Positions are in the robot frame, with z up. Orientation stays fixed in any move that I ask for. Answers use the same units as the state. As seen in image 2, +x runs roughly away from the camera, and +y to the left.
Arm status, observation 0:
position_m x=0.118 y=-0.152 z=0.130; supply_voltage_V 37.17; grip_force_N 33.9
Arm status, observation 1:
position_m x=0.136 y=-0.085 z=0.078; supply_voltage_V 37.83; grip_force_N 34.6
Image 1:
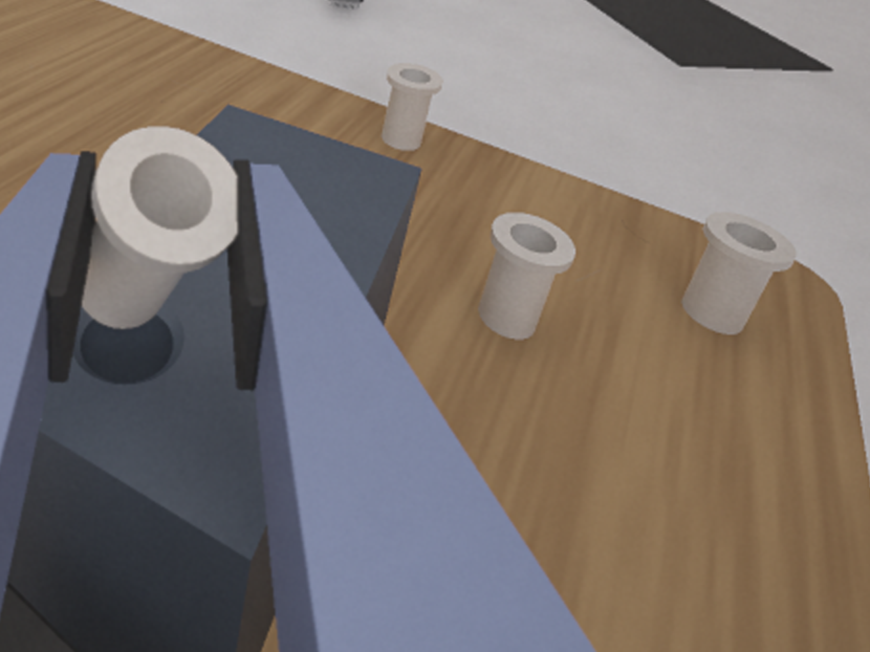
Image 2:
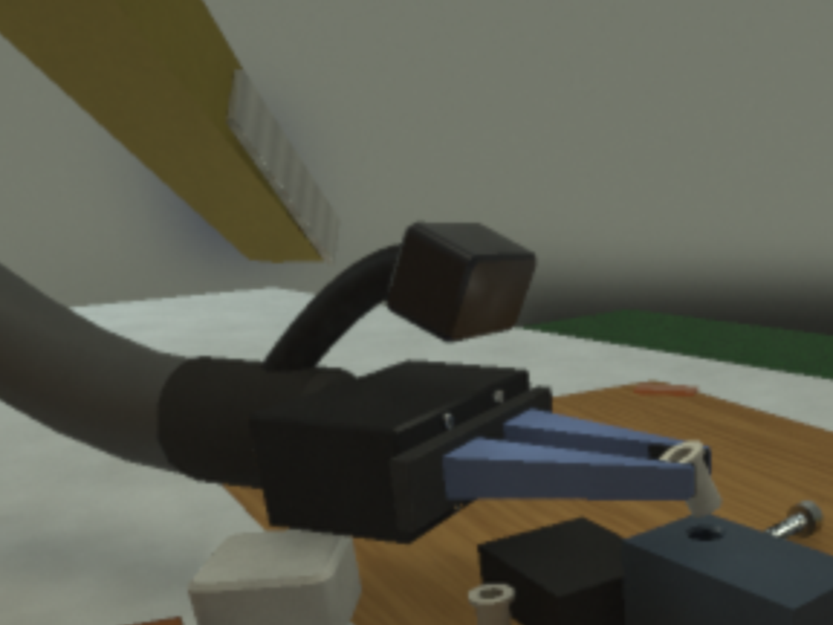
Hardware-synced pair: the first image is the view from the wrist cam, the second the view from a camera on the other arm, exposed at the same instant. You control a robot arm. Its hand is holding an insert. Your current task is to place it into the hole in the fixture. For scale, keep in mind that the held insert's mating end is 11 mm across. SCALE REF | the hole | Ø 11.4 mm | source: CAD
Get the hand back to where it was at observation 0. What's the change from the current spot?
x=-0.018 y=-0.067 z=0.052
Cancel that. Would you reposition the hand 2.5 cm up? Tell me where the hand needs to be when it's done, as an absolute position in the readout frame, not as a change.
x=0.136 y=-0.085 z=0.103
